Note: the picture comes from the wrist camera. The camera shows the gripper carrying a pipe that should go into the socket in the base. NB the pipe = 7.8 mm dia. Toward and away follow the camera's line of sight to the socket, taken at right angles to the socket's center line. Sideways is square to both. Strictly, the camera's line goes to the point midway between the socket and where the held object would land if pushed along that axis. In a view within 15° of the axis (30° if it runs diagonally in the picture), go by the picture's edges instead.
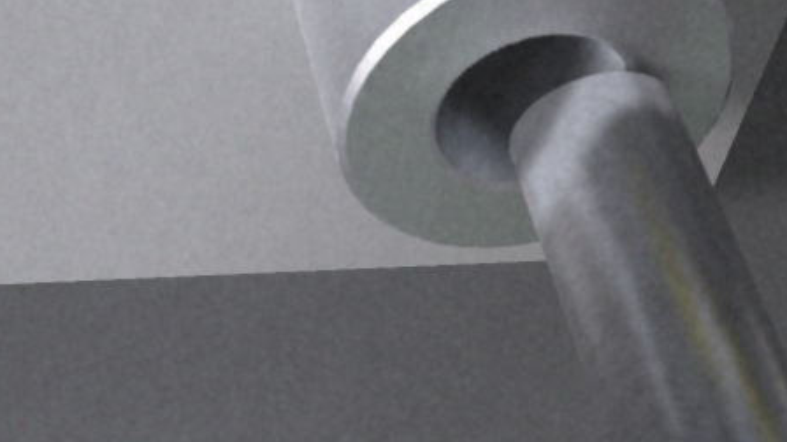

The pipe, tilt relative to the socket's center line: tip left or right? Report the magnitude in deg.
Right, 3°
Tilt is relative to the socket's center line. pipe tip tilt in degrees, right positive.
3
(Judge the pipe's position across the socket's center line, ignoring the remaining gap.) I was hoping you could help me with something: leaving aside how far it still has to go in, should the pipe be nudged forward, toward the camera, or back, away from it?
forward
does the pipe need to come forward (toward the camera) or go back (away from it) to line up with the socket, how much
forward, 1.8 mm
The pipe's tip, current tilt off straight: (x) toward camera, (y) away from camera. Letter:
x
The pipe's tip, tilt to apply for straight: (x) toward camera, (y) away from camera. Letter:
y
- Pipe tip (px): (591, 128)
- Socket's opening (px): (533, 116)
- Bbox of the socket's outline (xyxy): [436, 38, 632, 186]
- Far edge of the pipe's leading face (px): (610, 172)
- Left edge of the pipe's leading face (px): (512, 158)
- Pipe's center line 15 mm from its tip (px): (689, 384)
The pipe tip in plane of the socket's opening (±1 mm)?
Yes
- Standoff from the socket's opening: 0.6 mm
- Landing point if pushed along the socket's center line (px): (587, 120)
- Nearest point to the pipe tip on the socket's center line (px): (537, 124)
